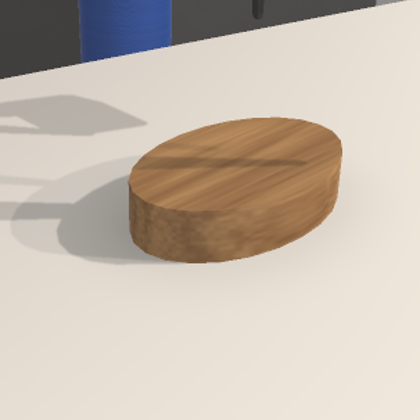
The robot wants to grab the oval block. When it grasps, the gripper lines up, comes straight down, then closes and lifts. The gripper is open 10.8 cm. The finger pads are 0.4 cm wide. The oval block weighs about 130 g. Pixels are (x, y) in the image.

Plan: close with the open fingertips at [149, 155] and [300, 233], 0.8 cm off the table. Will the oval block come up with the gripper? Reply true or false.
true
